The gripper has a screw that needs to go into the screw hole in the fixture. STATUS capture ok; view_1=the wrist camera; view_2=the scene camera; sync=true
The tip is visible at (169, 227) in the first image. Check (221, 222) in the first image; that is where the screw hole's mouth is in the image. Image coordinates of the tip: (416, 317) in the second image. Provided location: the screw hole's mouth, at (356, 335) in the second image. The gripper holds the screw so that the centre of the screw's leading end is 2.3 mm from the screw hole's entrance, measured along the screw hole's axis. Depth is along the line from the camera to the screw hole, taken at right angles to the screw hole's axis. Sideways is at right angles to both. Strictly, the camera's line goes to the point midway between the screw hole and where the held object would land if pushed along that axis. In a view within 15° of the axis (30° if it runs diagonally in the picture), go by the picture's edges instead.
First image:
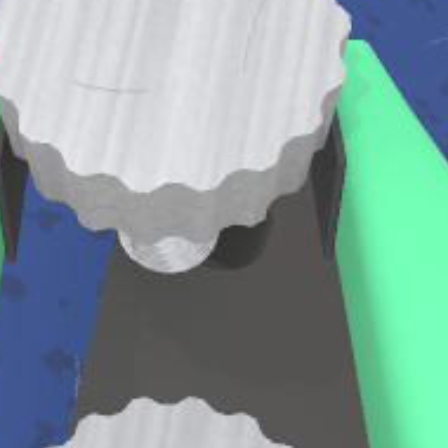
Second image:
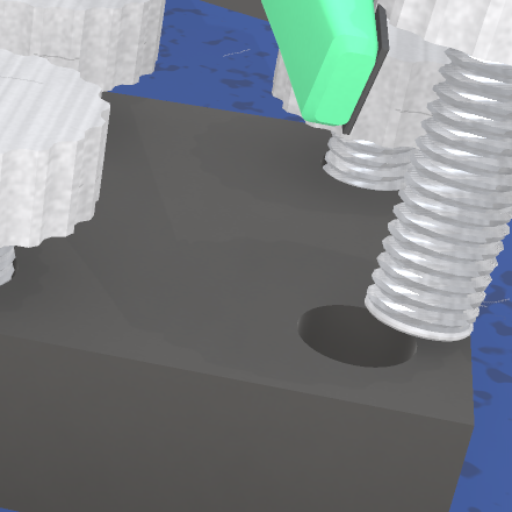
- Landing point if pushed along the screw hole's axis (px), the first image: (167, 234)
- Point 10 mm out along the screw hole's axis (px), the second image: (371, 274)

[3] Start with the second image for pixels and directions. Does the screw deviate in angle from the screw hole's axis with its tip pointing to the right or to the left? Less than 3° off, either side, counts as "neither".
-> Left

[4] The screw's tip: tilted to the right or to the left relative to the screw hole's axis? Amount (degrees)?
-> Left, 4°

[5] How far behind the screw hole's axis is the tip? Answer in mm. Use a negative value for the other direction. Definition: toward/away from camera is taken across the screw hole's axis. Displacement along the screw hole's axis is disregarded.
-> 4.8

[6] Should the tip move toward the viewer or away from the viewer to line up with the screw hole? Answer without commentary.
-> Toward
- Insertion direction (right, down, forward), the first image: [-0.12, 0.45, 0.89]
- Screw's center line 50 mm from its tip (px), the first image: (167, 57)
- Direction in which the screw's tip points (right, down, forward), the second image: [-0.17, 0.88, 0.43]
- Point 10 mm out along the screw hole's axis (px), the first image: (231, 191)
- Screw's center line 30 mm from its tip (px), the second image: (485, 120)
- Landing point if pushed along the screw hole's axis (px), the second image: (413, 331)
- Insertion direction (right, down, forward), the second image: [-0.05, 0.85, 0.53]

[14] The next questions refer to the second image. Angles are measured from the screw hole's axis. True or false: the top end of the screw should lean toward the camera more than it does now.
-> True

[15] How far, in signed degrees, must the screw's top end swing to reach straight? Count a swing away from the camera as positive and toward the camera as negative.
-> -8°

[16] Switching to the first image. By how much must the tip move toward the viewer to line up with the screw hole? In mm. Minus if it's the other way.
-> -4.6

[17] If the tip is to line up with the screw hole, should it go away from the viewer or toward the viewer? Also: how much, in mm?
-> Away, 4.6 mm
